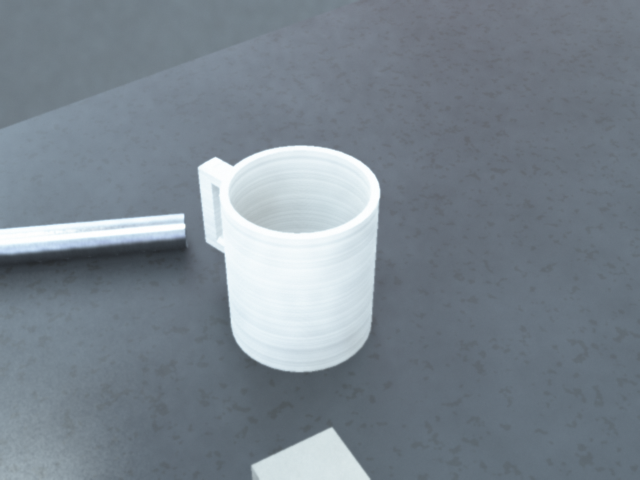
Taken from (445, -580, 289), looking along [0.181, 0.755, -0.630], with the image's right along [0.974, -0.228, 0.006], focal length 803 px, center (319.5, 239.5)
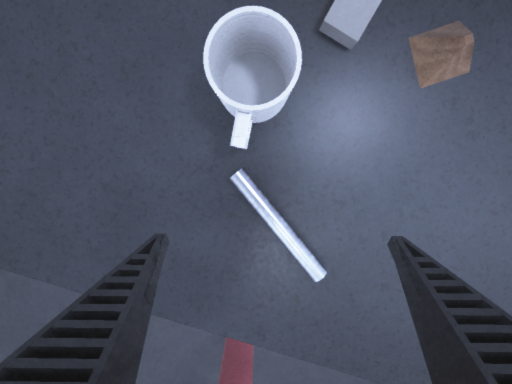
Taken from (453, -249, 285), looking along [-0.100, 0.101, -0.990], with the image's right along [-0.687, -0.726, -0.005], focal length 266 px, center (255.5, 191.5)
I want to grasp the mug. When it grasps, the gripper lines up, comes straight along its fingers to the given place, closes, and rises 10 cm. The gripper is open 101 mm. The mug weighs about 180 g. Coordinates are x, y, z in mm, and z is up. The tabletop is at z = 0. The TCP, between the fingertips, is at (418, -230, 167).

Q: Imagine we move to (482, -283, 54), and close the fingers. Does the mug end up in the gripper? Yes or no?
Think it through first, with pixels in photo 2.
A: Open fingertips: (202, 100) and (323, 101)
Their height above the table: 54 mm
Way in: clear.
The fingers overlap it by 25 mm from their tips.
Width at the pads: 21 mm
Once gripped, the pads press on it head-on.
Weight: about 180 g
Center of mass: (252, 84)
The pads can hold that.
Answer: Yes

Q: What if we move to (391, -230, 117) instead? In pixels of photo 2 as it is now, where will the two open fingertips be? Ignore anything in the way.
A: (223, 243) and (378, 244)

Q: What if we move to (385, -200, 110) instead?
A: (200, 273) and (345, 275)

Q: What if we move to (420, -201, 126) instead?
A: (155, 246) and (318, 247)

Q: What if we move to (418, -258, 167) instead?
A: (211, 196) and (437, 198)

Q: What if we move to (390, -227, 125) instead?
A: (219, 252) and (381, 253)

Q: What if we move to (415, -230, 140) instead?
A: (188, 226) and (369, 228)

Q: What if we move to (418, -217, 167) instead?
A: (149, 255) and (367, 258)

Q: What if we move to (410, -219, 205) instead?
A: (123, 312) and (433, 316)
